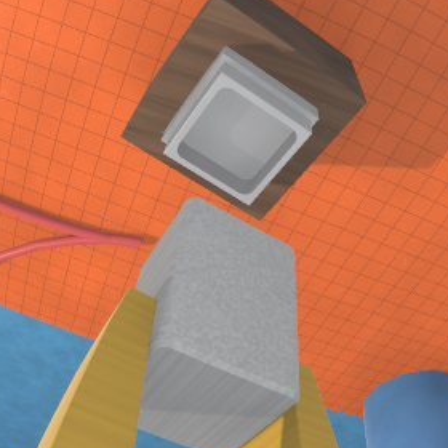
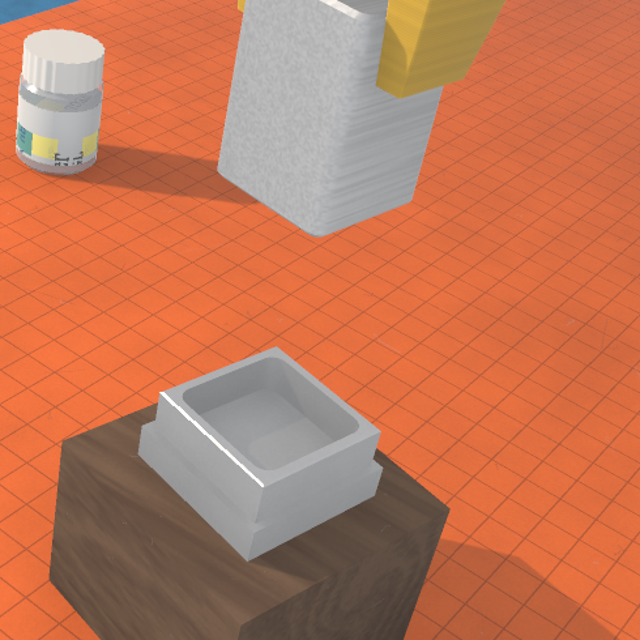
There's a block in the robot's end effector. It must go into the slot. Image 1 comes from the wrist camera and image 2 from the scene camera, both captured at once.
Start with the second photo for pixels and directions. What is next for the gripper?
Roll the block 3° clockwise, as seen from its back end. Move the block 1.3 mm to the right and 1.4 mm further from the camera. Then guide it straight in.
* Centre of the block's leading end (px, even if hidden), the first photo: (215, 261)
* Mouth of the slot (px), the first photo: (236, 143)
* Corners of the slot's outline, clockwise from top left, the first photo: (223, 83), (301, 135), (247, 198), (173, 152)
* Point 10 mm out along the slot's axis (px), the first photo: (233, 158)
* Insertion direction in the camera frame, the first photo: [0.00, -0.57, 0.82]
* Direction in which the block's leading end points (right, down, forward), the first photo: [0.00, -0.57, 0.82]
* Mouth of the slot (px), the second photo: (270, 410)
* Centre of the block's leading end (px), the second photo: (313, 188)
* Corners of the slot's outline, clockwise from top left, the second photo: (175, 394), (276, 353), (365, 427), (264, 474)
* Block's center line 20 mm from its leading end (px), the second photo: (334, 93)
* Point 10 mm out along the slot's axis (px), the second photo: (278, 375)
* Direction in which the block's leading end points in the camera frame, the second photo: [-0.14, 0.79, 0.60]
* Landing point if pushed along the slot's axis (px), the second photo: (264, 413)
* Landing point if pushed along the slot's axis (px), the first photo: (232, 147)
